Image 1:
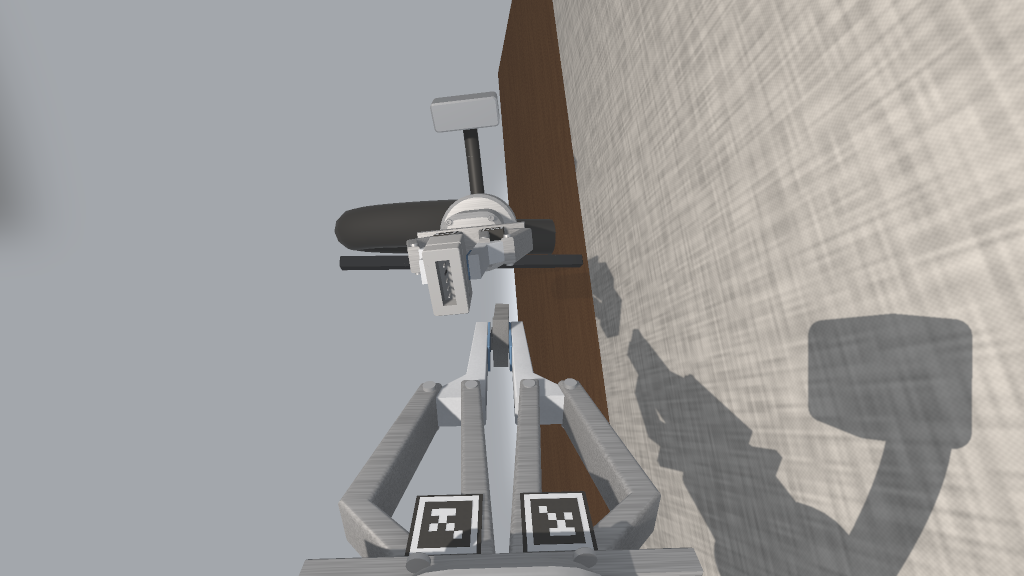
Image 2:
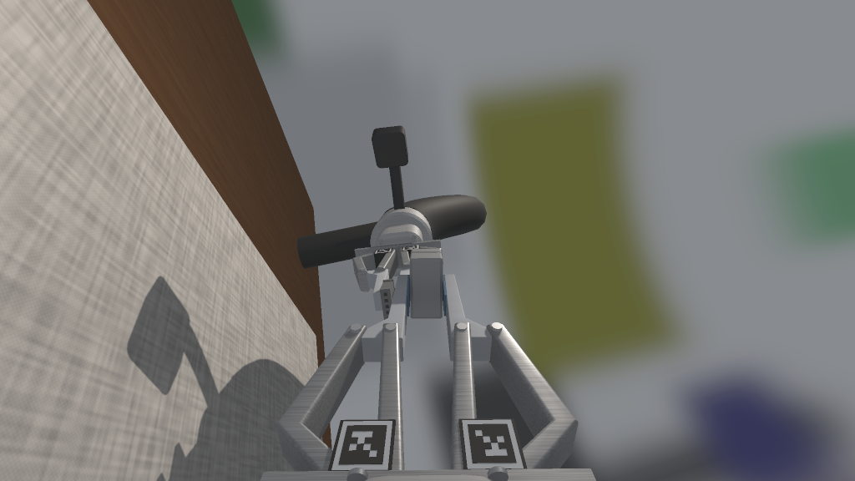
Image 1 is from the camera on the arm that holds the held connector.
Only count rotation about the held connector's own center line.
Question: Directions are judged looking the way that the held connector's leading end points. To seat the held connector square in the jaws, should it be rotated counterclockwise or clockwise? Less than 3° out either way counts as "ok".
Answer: ok
